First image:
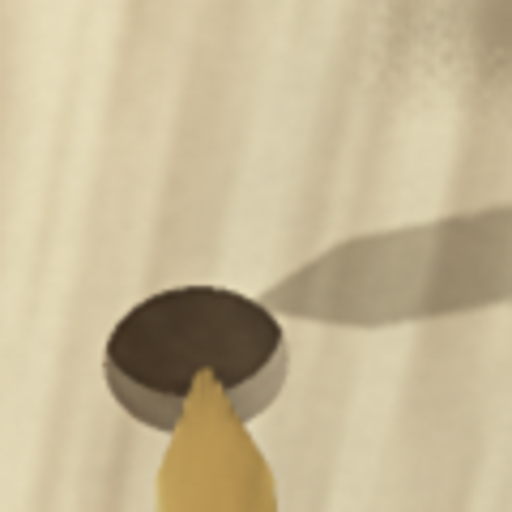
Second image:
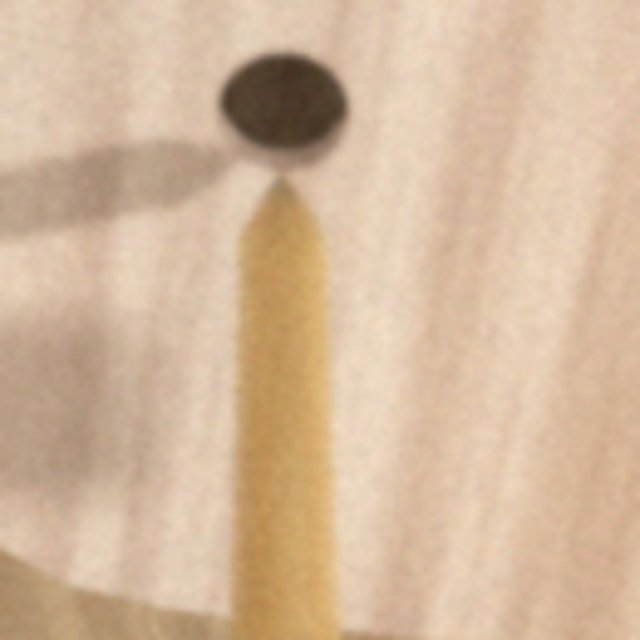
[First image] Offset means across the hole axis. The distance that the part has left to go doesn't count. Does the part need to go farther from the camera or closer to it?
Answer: Farther from the camera, by 1.9 mm.
